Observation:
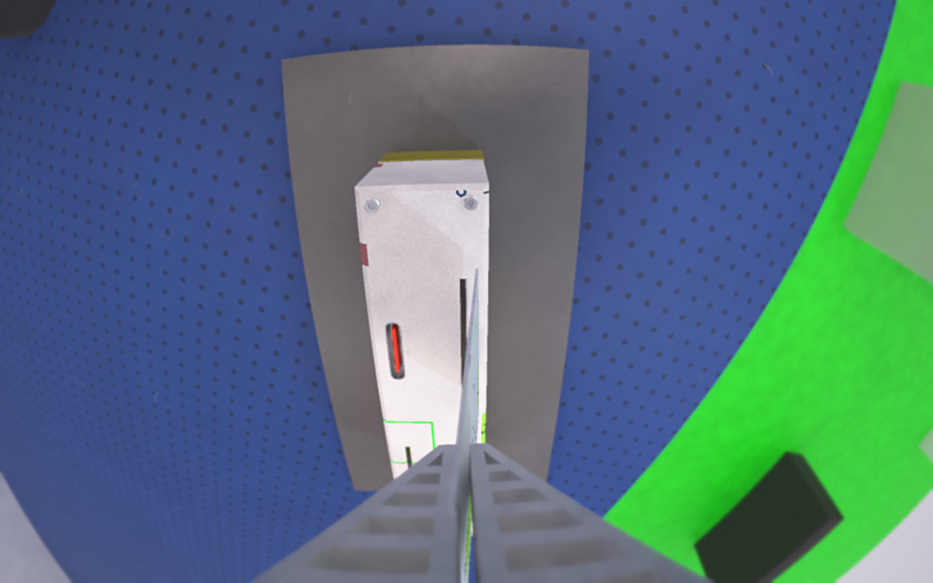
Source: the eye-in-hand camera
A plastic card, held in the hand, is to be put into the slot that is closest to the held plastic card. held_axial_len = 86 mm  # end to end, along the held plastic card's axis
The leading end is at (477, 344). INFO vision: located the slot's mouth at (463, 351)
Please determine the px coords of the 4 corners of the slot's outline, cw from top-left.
(459, 280), (466, 280), (467, 410), (461, 410)
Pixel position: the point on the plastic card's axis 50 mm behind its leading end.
(469, 455)
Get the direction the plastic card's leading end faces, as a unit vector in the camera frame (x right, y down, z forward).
[0.06, -0.43, 0.90]
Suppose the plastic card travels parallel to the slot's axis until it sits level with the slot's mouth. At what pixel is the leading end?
(477, 334)
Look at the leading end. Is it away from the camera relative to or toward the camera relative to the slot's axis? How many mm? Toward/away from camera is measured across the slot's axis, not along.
Toward, 6.9 mm
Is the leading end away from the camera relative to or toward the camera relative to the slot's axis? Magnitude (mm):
Toward, 6.9 mm
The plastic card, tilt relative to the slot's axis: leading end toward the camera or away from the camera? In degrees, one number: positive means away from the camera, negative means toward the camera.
1
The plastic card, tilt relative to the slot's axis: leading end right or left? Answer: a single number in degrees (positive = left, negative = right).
-4
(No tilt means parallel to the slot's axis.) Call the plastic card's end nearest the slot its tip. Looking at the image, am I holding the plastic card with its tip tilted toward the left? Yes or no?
No
